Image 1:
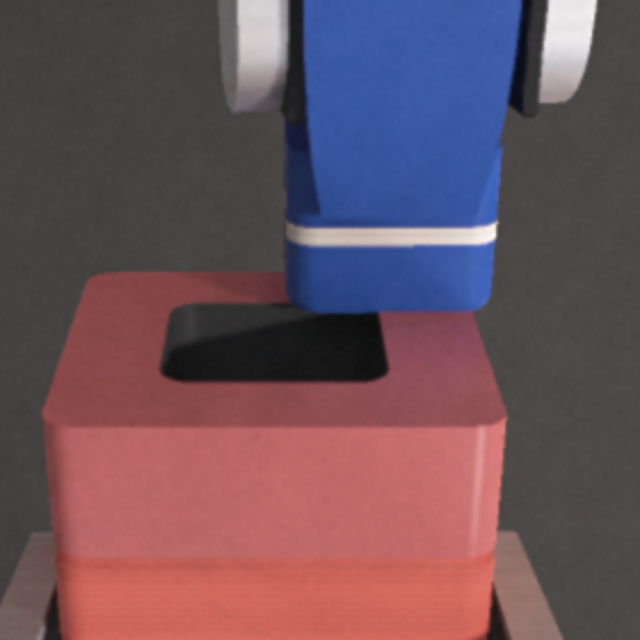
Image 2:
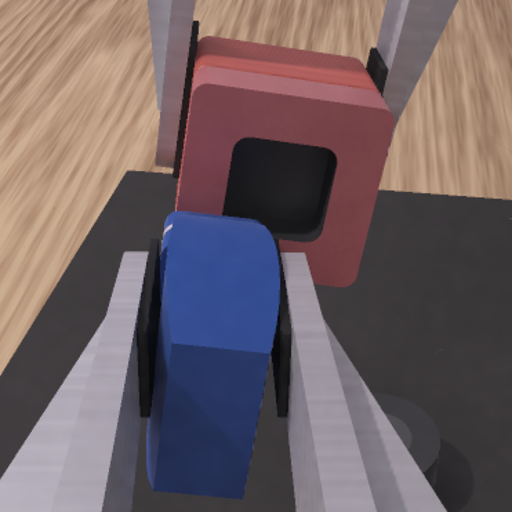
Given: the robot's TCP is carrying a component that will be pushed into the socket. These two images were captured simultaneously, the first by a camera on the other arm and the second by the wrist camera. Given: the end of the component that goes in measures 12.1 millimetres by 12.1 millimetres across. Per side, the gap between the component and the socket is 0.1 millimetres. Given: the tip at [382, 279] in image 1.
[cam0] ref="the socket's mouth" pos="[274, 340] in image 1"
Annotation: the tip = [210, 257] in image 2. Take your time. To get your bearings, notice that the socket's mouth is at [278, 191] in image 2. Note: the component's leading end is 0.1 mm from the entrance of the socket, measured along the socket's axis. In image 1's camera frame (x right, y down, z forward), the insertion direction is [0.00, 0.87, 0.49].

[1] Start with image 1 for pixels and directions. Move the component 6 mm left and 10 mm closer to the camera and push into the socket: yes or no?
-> Yes. It's already straight, so go ahead.
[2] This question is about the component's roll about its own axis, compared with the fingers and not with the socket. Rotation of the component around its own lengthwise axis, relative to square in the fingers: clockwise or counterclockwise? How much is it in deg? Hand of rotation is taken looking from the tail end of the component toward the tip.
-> Clockwise, 7°
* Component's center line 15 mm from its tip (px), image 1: [392, 25]
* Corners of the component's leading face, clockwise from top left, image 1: [287, 251], [462, 250], [488, 311], [292, 312]
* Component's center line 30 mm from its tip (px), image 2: [209, 406]
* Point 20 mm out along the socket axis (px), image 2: [291, 270]
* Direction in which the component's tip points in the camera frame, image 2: [-0.01, -0.46, 0.89]
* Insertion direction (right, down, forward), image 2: [-0.01, -0.46, 0.89]
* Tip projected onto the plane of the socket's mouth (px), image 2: [210, 257]
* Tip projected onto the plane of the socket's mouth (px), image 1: [382, 282]
